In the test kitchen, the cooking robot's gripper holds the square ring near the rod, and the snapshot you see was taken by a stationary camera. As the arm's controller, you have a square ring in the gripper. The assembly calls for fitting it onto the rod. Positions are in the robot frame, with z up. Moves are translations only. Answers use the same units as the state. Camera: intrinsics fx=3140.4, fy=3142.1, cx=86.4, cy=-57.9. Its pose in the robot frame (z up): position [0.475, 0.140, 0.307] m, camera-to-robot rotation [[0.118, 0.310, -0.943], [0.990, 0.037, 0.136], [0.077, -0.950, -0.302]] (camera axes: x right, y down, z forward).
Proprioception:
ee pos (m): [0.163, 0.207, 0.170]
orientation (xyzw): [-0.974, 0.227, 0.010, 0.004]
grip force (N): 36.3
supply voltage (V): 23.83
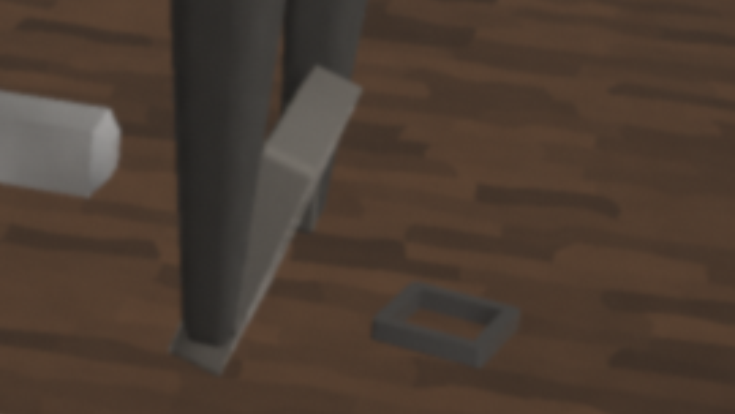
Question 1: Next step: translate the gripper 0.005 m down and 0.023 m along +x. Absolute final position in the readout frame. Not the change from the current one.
[0.186, 0.207, 0.165]
